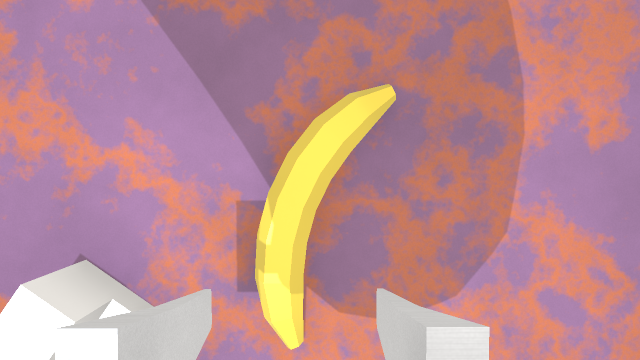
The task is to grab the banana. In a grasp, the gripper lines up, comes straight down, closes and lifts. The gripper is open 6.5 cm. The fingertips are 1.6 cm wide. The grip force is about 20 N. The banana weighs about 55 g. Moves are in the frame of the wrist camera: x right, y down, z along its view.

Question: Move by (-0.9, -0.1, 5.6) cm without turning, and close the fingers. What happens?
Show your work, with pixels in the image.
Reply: Open fingertips: (226, 268) and (344, 268)
Their height above the table: 0.6 cm
Way in: clear.
The fingers overlap it by 1.7 cm from their tips.
Width at the pads: 2.6 cm
Once gripped, the pads press on it head-on.
Weight: about 55 g
Center of mass: (304, 205), 3.9 cm horizontally from the middle of where it's gripped
The pads can hold that.
Answer: It's held firmly, and lifts cleanly.
